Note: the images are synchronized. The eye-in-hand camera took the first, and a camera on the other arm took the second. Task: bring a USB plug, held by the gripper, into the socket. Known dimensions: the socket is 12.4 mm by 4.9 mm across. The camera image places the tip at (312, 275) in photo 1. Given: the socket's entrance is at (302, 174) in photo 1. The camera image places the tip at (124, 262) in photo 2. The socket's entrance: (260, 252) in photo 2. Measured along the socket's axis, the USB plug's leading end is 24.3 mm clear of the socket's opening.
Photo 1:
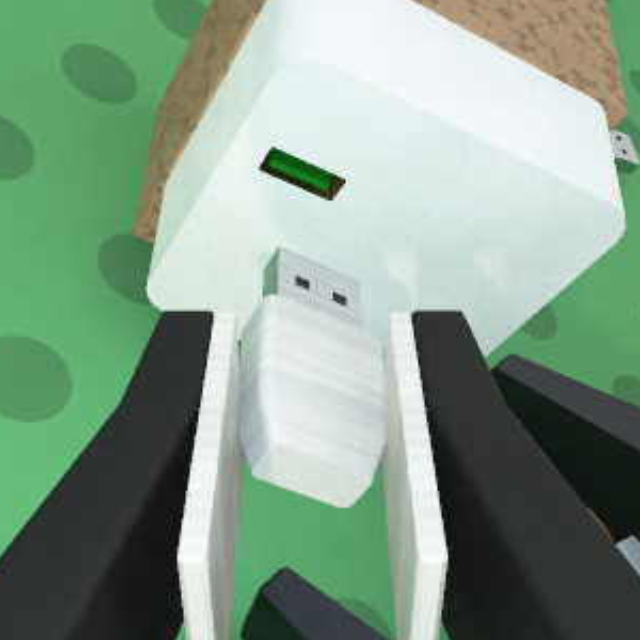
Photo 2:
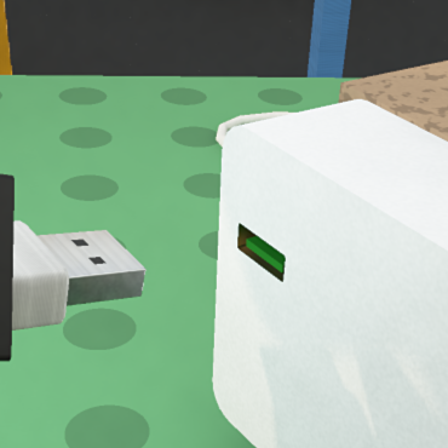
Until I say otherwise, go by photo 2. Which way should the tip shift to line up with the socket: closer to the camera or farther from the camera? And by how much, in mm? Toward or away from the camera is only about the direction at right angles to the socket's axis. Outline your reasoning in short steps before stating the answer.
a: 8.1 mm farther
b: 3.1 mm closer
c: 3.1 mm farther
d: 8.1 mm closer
Photo 2: tip at (124, 262), socket at (260, 252)
Photo 1: tip at (312, 275), socket at (302, 174)
Let g be the gap along the axis, d the offset away from photo 2's camera, and s the offset downward in photo 2
s ≈ -4.5 mm
In photo 2 it looks 18.7 mm out along the axis: 0.84 g + 0.54 d + 0.01 s = 18.7
In photo 1 it looks 2.2 mm across the axis (right is positive): -0.98 d + 0.19 s = 2.2
Solving: g = 24.3 mm, d = -3.1 mm
So: c

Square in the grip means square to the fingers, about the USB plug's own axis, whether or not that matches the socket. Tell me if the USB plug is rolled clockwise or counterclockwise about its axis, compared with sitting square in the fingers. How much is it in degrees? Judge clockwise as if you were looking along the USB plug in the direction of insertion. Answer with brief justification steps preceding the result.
Across its tip, its midline runs from (122, 276) to (126, 248)
Square in the fingers, that would run from (126, 278) to (122, 246)
So it's rolled about 29° clockwise
So: 29° clockwise

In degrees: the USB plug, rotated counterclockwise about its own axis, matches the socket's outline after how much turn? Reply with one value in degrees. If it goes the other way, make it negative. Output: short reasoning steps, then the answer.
Across its tip, its midline runs from (122, 276) to (126, 248)
Matched to the socket, that would run from (122, 276) to (126, 248)
So it's rolled about 0°
So: 0

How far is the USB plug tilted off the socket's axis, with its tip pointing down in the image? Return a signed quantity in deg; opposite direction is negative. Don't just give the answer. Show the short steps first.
Tip at (124, 262)
10 mm back along its center line: (57, 269)
If it were straight, that would be at (58, 281)
The difference has a component of 12.4 px up in the image
At about 7.57 px/mm, that's 12.4 / 7.57 = 1.6 mm
Its rear end leans asin(1.6 / 10) = 9° that way, so its tip points down in the image
So: 9
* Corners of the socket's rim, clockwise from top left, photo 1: (272, 146), (347, 180), (331, 201), (257, 169)
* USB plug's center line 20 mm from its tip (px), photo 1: (312, 382)
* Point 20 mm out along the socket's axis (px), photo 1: (295, 275)
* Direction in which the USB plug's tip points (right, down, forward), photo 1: [0.00, -0.72, 0.69]
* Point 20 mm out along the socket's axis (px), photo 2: (151, 287)
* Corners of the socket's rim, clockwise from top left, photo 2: (238, 221), (285, 256), (283, 283), (236, 248)
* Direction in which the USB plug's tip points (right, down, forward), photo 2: [0.79, -0.16, 0.60]
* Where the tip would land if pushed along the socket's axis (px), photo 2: (262, 221)
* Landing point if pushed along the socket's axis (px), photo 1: (319, 149)
